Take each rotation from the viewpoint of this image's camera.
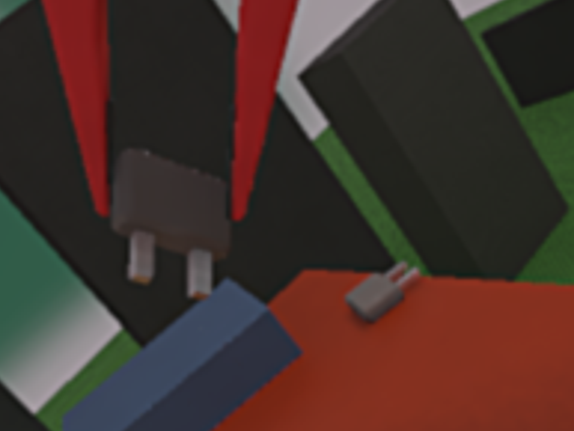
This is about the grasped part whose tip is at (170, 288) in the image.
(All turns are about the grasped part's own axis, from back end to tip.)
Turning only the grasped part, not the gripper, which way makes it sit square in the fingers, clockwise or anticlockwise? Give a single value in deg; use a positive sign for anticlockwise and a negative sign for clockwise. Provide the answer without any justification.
29
